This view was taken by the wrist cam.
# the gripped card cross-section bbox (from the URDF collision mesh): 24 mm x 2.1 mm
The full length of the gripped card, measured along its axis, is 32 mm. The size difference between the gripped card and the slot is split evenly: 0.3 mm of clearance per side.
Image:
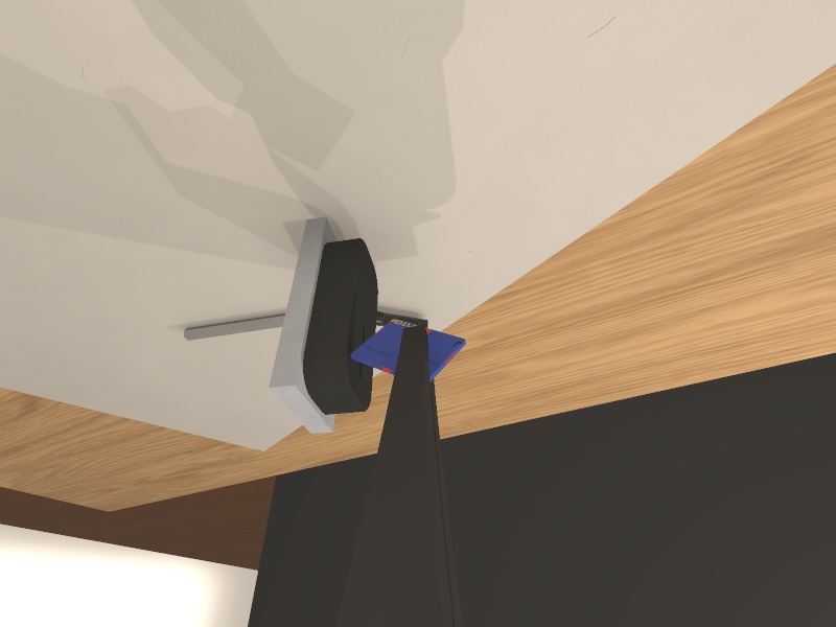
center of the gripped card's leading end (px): (373, 337)
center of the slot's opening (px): (362, 350)
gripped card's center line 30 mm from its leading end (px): (441, 360)
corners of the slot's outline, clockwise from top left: (363, 322), (365, 326), (360, 380), (358, 376)
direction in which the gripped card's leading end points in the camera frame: [-0.80, -0.21, 0.56]
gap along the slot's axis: 6.6 mm
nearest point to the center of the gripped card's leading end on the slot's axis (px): (379, 348)
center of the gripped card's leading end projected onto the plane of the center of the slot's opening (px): (355, 339)
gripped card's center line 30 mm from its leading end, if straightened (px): (455, 328)

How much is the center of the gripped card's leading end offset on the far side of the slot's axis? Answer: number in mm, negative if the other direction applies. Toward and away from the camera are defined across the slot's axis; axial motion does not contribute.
-7.7

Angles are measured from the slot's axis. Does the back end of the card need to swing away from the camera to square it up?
Yes

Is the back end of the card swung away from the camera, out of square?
No

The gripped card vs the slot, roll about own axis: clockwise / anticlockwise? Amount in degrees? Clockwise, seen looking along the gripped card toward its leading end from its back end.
clockwise, 20°

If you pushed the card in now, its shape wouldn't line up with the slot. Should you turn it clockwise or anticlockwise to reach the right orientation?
Turn it anticlockwise.
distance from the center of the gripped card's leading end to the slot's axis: 8.8 mm
